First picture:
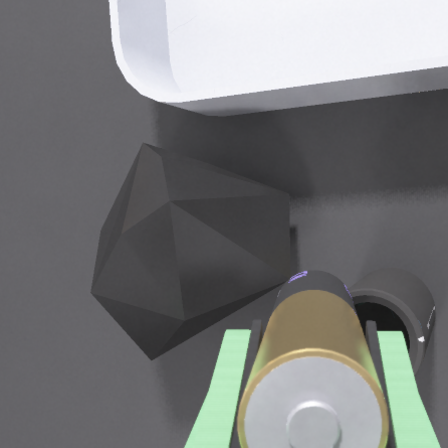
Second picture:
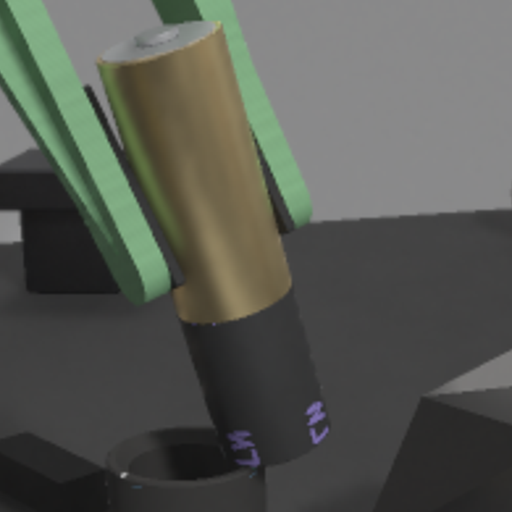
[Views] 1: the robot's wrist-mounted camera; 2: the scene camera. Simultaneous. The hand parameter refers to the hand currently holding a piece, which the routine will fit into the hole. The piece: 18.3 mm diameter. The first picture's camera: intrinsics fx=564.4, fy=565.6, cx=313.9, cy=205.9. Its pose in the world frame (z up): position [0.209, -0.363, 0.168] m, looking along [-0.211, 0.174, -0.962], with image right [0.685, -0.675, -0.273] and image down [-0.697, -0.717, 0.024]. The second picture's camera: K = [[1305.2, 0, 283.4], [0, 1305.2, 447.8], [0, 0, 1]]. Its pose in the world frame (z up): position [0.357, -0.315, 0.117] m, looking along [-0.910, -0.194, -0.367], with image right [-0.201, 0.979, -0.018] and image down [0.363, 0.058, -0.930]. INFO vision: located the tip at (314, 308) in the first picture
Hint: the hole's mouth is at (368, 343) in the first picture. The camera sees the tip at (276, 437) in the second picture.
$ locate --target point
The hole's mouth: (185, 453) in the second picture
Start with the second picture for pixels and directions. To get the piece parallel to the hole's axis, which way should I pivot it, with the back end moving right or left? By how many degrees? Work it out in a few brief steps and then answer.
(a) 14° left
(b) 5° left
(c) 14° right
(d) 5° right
Tip at (276, 437)
50 mm back along its center line: (188, 144)
If it were straight, that would be at (269, 122)
The difference has a component of 81.5 px left
At about 6.86 px/mm, that's 81.5 / 6.86 = 11.9 mm
Its back end leans asin(11.9 / 50) = 14° that way, so its tip points right
Answer: c
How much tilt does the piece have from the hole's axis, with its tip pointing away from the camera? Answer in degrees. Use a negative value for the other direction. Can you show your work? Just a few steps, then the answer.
If it were straight, the piece would be seen about 69° from end-on
It's seen about 62° from end-on
Its back end leans 69 - 62 = 7° towards the camera, so its tip points away from the camera
Answer: 7
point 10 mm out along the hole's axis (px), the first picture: (359, 355)
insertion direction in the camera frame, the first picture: [0.27, -0.02, 0.96]
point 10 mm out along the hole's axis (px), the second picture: (182, 395)
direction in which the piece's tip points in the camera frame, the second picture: [0.25, 0.84, 0.48]
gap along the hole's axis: 2.4 mm
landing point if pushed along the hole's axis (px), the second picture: (276, 451)
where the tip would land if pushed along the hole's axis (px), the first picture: (317, 306)
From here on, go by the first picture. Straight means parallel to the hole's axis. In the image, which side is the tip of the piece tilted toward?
Left
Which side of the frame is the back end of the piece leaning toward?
Right
